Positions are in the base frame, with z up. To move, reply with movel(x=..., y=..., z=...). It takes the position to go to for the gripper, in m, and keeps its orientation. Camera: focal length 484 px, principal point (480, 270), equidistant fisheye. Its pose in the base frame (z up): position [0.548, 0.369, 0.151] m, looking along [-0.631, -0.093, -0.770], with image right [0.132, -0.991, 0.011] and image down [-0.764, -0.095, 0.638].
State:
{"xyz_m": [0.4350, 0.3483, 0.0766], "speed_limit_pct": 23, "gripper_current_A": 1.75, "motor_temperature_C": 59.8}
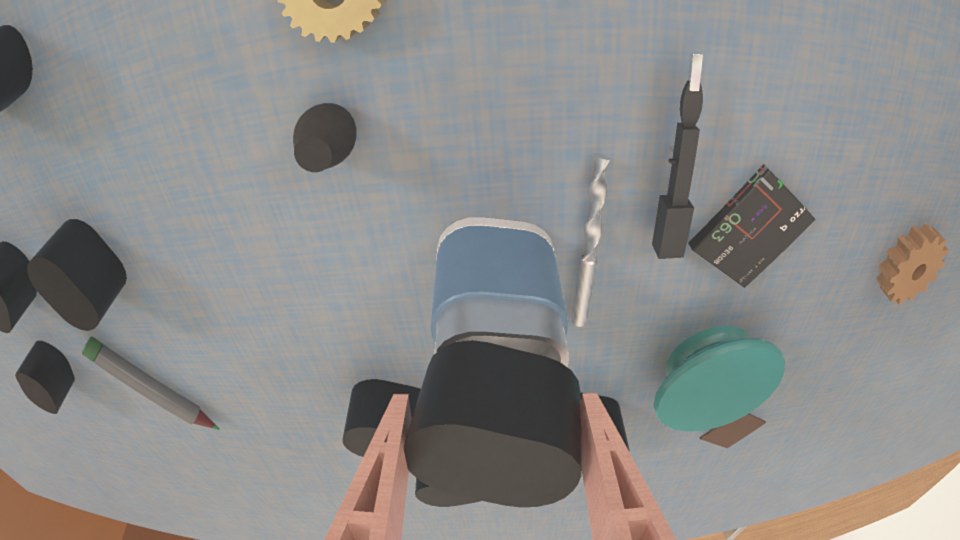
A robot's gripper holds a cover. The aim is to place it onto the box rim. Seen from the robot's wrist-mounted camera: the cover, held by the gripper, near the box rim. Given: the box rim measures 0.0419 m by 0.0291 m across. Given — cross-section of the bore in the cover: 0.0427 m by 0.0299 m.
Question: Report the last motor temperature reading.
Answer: 59.8 C
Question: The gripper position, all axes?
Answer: [0.4350, 0.3483, 0.0766]
